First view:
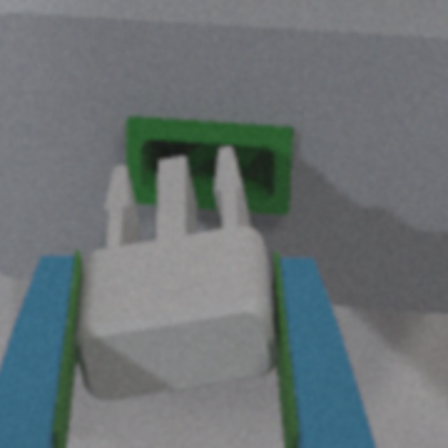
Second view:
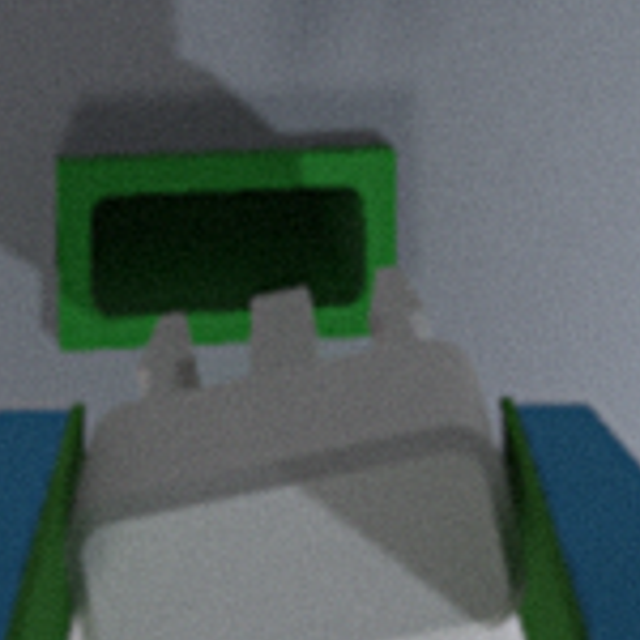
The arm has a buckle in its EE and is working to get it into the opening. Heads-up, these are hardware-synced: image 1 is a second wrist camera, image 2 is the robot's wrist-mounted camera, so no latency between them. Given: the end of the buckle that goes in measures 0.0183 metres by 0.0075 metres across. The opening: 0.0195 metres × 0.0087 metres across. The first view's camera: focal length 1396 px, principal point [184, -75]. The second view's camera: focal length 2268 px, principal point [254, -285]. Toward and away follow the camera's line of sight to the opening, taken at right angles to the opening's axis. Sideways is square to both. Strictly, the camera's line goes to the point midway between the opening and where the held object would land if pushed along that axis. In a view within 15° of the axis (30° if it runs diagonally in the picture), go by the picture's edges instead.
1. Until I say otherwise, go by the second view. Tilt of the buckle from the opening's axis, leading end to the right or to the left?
Right

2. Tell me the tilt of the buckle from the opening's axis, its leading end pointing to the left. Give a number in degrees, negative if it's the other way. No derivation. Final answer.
-7

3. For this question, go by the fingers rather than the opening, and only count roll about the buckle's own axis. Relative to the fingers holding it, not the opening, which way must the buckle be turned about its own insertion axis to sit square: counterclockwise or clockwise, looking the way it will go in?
Clockwise

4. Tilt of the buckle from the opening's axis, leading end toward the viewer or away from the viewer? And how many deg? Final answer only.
Away, 3°

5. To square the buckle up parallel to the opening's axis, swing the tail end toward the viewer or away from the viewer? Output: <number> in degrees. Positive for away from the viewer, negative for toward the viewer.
3

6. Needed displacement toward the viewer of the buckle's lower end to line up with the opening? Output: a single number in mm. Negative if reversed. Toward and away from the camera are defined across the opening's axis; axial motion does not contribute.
5

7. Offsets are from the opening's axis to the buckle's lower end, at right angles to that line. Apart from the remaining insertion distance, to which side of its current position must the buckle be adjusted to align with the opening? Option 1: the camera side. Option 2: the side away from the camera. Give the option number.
1

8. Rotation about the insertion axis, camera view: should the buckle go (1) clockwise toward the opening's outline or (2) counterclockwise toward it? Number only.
1

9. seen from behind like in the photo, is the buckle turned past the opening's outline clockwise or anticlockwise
anticlockwise

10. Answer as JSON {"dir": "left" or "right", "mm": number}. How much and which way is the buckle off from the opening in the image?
{"dir": "right", "mm": 1}

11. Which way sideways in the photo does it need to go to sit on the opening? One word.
left

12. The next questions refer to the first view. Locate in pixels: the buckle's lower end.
[177, 180]

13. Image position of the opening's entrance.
[207, 169]

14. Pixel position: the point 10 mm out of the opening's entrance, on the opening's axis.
[199, 205]

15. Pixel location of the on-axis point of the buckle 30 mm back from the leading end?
[176, 312]

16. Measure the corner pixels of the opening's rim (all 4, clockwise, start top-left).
[140, 138], [276, 147], [274, 201], [140, 191]

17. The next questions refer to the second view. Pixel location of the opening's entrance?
[229, 251]

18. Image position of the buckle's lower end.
[291, 346]

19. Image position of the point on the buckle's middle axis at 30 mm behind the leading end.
[294, 512]

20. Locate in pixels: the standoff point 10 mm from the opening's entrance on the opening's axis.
[244, 289]

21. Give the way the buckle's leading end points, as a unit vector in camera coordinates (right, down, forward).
[0.01, -0.01, 1.00]

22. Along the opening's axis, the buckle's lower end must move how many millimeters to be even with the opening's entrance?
10 mm

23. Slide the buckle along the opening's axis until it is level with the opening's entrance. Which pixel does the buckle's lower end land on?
[272, 303]

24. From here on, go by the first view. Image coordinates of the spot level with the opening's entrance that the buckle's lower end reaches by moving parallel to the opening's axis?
[186, 144]
